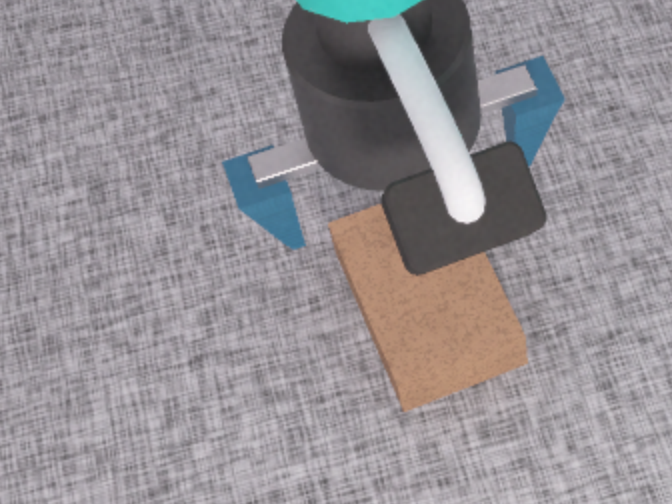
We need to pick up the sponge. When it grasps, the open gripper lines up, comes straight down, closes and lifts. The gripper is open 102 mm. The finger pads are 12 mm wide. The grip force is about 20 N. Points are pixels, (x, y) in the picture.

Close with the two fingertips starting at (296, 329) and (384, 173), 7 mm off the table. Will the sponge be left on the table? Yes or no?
Yes
